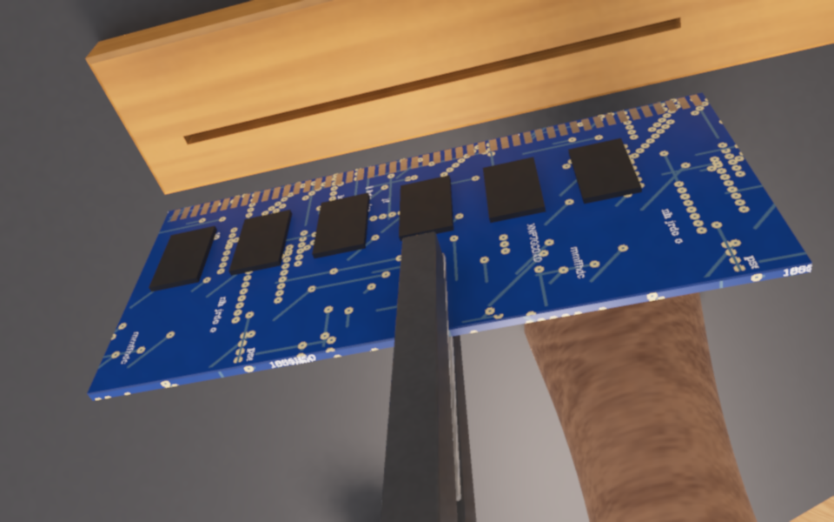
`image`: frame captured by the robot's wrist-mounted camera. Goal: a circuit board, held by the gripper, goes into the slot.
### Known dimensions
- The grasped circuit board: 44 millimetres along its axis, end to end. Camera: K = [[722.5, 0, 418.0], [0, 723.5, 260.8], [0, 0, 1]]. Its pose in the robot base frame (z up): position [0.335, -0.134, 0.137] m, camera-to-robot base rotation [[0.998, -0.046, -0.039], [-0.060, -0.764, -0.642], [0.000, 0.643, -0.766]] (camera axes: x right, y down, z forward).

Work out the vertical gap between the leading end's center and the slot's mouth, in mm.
18
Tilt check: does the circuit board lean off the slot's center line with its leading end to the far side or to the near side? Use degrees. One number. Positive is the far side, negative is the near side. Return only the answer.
0
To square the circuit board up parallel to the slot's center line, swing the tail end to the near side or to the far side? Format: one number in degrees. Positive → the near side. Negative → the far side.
0
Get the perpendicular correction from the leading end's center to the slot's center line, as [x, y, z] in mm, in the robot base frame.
[0.1, 5.6, 0.0]
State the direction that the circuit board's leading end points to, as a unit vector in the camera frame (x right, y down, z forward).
[0.00, -0.64, 0.77]
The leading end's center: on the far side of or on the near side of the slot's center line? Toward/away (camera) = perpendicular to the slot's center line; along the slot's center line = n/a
far side
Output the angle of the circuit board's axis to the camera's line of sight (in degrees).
32
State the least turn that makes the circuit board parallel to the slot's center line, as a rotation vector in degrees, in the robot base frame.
[0, 0, 0]
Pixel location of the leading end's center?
(420, 158)
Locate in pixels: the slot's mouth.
(419, 84)
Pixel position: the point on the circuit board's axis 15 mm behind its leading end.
(420, 207)
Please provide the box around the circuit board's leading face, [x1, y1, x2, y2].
[181, 95, 686, 214]
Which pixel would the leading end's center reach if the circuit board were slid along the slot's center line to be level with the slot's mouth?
(420, 111)
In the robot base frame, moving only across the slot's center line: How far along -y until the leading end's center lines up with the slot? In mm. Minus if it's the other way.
-6
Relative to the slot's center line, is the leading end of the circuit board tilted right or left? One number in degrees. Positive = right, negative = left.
0
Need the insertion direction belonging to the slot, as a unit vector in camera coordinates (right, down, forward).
[0.00, -0.64, 0.77]
